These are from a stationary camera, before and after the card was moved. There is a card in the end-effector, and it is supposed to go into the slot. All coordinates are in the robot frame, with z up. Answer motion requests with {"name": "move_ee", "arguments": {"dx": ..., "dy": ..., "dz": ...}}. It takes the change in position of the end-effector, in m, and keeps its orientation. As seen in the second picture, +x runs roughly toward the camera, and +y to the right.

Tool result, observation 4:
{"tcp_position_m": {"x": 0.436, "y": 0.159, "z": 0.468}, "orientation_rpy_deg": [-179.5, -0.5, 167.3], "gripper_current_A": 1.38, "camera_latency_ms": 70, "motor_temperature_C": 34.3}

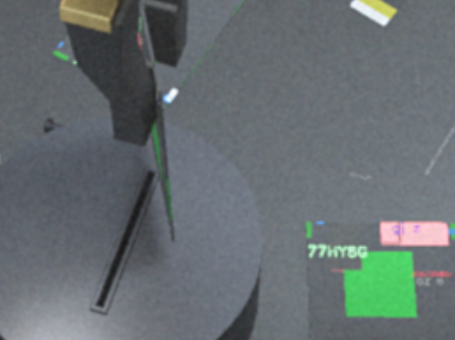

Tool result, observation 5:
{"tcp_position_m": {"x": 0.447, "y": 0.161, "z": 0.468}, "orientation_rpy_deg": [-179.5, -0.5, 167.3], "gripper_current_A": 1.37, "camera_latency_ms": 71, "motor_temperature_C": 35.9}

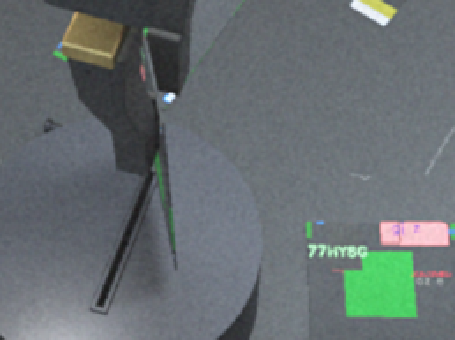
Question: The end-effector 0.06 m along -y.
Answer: {"name": "move_ee", "arguments": {"dx": 0.000, "dy": -0.060, "dz": 0.000}}

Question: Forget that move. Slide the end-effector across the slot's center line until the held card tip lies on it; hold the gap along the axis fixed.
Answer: {"name": "move_ee", "arguments": {"dx": 0.009, "dy": -0.012, "dz": 0.000}}
